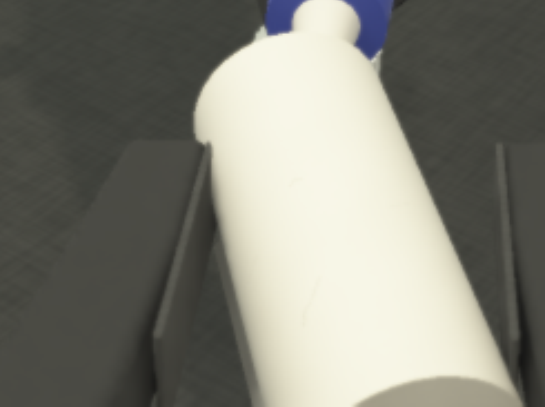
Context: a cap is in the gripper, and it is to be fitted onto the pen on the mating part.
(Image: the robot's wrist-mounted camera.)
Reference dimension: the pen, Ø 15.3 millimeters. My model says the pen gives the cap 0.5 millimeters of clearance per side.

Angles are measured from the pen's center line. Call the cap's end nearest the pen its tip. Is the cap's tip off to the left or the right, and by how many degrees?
The left, 19°
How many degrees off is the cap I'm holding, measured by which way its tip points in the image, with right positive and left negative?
-19°
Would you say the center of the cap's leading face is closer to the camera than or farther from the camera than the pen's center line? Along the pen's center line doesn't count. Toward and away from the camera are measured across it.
farther
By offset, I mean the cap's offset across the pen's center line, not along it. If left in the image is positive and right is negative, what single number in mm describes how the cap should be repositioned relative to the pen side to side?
-2.3 mm
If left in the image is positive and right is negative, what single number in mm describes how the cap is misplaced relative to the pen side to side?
+2.3 mm
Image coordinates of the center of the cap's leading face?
(288, 109)
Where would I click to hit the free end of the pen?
(315, 82)
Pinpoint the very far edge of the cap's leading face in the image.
(275, 184)
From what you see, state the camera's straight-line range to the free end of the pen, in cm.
16.5 cm
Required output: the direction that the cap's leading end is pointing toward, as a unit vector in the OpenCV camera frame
[-0.30, -0.47, 0.83]
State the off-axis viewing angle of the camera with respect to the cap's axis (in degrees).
39°
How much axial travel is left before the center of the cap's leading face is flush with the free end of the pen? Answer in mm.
4.6 mm
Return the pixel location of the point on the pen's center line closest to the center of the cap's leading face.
(310, 108)
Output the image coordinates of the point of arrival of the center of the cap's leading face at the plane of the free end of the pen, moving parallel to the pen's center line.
(293, 83)
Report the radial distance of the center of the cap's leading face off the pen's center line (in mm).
2.3 mm
